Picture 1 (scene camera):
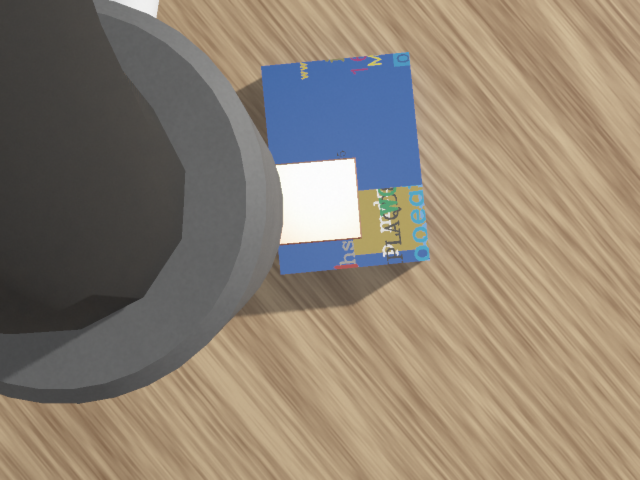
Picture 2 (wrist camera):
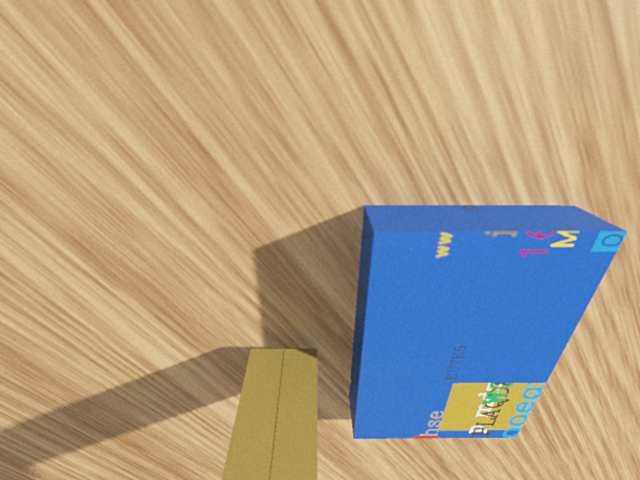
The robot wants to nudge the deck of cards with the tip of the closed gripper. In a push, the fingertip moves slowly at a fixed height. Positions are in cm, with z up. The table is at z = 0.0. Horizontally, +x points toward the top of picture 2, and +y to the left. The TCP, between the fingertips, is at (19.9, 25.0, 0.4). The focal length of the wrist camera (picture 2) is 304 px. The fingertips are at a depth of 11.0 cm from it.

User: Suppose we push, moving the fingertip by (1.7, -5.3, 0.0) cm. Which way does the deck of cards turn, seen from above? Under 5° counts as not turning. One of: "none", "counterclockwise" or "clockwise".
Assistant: none

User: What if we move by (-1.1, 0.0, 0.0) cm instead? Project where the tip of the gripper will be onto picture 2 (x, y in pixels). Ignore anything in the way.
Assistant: (287, 382)

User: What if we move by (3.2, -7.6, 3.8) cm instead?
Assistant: (633, 404)
